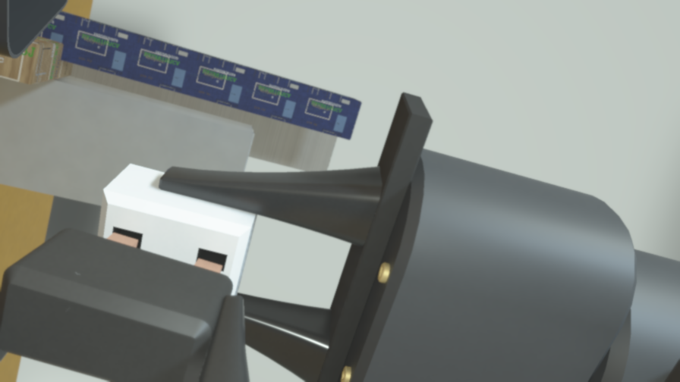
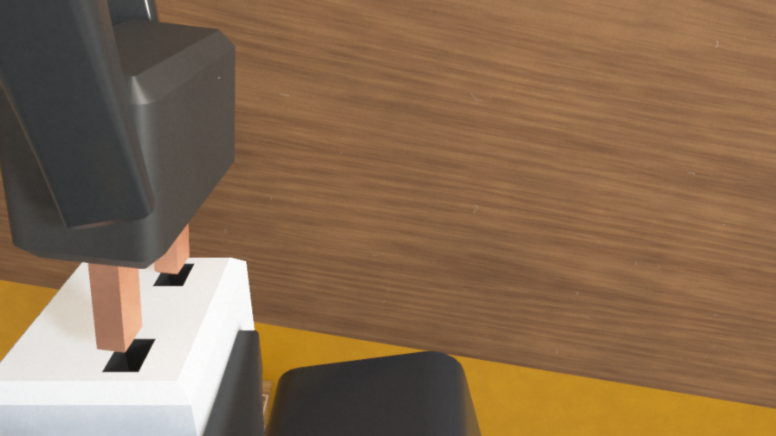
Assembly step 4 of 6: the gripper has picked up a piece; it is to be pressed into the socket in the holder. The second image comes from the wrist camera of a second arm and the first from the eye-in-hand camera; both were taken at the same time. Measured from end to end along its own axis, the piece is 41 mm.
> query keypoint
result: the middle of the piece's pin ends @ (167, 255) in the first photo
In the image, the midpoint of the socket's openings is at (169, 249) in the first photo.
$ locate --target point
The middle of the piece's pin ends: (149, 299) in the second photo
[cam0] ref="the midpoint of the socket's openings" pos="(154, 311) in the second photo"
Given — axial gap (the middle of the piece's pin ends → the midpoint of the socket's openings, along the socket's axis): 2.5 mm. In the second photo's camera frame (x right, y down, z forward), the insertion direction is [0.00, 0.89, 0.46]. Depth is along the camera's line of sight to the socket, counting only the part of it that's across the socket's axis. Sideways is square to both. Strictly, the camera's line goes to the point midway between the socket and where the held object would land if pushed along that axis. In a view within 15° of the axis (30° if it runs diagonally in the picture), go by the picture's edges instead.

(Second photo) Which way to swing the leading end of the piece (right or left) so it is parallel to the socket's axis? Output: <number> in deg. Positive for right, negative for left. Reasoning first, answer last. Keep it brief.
Leading end at (149, 299)
30 mm back along its center line: (138, 120)
If it were straight, that would be at (111, 122)
The difference has a component of 26.8 px right
At about 7.63 px/mm, that's 26.8 / 7.63 = 3.5 mm
Its tail end leans asin(3.5 / 30) = 7° that way, so its leading end points left
Answer: 7
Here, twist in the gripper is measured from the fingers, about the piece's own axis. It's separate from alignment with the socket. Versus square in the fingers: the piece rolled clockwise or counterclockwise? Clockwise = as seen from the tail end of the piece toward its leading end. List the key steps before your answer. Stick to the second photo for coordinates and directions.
Across its leading end, its midline runs from (136, 298) to (161, 300)
Square in the fingers, that would run from (135, 300) to (162, 298)
So it's rolled about 16° clockwise
Answer: Clockwise
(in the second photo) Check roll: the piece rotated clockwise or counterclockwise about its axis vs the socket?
Clockwise
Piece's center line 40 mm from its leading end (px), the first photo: (97, 340)
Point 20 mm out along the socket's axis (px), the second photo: (131, 201)
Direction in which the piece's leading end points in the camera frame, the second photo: [-0.11, 0.90, 0.42]
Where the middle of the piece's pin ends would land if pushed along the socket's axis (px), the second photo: (151, 311)
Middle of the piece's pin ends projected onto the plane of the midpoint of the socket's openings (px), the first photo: (170, 250)
